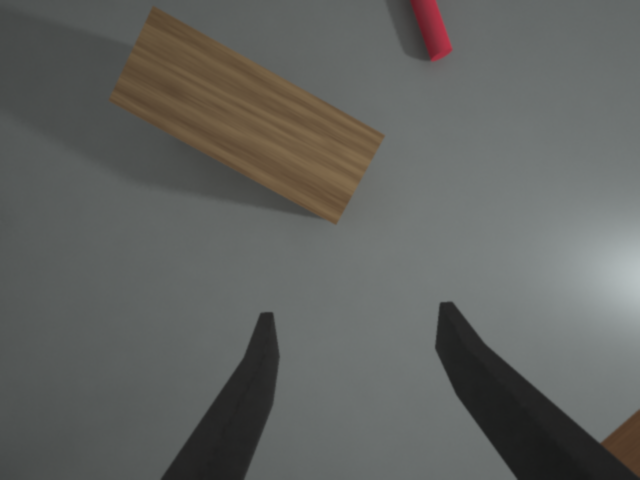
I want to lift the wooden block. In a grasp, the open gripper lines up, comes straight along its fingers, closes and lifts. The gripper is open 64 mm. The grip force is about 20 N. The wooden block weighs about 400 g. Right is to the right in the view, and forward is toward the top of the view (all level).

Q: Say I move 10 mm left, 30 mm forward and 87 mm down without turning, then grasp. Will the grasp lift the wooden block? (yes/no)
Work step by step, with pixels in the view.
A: Open fingertips: [279, 242] and [377, 236]
Their height above the table: 55 mm
Way in: clear.
The fingers overlap it by 1 mm from their tips.
They only catch its edge, so the first finger pushes it aside.
Answer: no

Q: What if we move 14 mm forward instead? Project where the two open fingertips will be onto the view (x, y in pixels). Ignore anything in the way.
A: [276, 300] and [438, 291]

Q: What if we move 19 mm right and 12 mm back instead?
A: [322, 363] and [482, 355]
